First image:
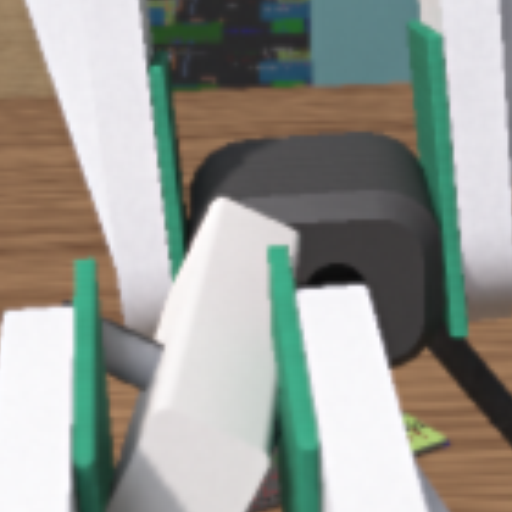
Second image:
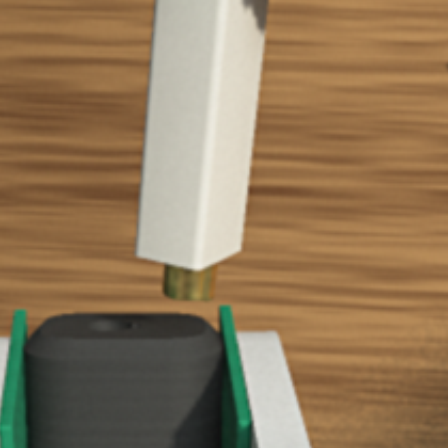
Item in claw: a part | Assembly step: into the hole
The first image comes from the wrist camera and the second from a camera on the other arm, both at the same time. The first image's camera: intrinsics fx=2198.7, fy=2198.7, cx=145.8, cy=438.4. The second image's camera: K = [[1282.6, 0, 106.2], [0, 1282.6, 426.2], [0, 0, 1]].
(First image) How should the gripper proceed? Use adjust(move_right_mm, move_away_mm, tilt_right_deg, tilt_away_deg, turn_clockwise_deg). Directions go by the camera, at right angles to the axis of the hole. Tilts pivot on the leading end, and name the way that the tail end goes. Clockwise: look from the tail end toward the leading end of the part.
adjust(8.1, 6.9, 4, 7, -28)
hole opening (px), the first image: (335, 291)
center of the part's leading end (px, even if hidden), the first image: (237, 253)
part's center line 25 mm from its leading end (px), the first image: (214, 352)
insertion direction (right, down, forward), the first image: [0.01, -0.48, 0.88]
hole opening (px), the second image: (109, 325)
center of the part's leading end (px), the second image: (184, 294)
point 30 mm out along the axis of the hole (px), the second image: (106, 51)
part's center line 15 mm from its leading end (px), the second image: (197, 155)
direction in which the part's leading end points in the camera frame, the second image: [-0.07, 0.91, 0.41]
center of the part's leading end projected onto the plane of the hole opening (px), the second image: (184, 338)
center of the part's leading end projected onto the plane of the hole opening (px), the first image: (235, 230)
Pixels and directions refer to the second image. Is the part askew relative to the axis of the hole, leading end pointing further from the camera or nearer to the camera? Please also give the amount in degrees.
7 degrees further
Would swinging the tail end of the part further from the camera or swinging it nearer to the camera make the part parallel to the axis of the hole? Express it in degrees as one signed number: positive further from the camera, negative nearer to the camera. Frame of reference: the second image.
7
